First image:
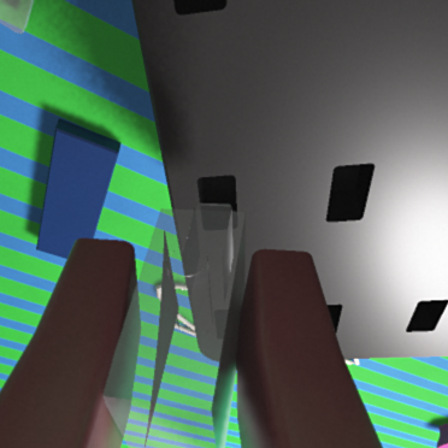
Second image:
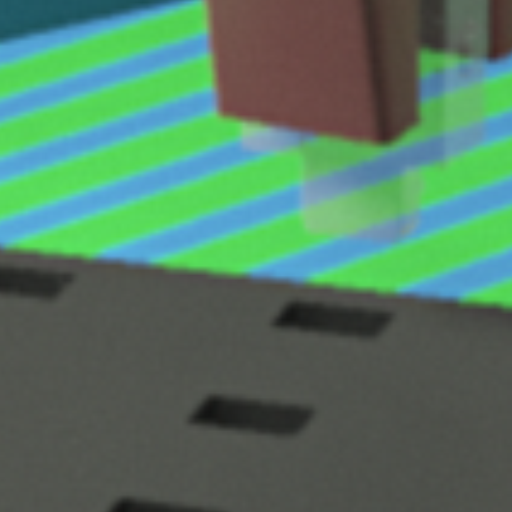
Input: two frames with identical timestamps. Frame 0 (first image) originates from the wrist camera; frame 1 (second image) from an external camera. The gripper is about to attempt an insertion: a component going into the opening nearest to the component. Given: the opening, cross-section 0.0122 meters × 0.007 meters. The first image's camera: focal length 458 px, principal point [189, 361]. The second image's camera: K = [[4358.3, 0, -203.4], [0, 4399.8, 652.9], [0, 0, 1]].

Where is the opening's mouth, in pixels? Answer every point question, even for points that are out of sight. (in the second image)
[333, 319]

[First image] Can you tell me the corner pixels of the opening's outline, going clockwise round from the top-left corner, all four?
[196, 177], [235, 174], [238, 228], [203, 231]

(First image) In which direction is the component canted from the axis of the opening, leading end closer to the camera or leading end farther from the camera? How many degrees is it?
1 degree closer

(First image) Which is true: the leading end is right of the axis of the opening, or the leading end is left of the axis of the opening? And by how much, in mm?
0.3 mm left

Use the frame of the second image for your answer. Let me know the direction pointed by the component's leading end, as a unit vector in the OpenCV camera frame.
[0.04, 0.93, 0.37]

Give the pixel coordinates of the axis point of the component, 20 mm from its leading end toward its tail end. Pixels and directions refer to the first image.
[196, 320]

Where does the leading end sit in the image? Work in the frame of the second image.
[361, 231]

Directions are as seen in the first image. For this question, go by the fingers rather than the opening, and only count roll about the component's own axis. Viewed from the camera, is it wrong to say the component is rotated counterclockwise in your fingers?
No

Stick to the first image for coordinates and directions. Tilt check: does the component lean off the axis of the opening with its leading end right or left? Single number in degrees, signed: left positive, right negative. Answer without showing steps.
-8

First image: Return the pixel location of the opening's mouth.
[218, 204]

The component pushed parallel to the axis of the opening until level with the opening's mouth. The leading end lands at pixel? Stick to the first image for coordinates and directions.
[217, 188]

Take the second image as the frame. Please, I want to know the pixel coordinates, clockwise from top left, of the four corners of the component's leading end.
[308, 232], [327, 219], [414, 229], [396, 242]

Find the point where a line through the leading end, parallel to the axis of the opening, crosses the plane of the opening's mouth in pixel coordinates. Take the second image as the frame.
[364, 323]

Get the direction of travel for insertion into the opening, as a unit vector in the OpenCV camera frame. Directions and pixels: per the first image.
[0.05, -0.83, 0.55]

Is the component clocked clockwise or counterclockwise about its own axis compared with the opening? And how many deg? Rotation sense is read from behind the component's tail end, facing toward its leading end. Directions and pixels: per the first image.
2 degrees clockwise

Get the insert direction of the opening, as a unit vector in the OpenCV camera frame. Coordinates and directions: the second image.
[0.09, 0.87, 0.48]

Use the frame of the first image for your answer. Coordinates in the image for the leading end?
[216, 227]

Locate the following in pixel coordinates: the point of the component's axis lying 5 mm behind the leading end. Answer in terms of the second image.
[362, 184]

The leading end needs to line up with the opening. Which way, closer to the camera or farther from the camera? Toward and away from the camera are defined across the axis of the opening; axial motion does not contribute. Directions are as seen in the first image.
Farther

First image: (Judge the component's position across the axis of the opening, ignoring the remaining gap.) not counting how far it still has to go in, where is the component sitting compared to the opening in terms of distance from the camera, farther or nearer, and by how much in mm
nearer, 3.5 mm

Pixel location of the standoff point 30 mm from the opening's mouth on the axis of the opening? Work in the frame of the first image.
[216, 331]
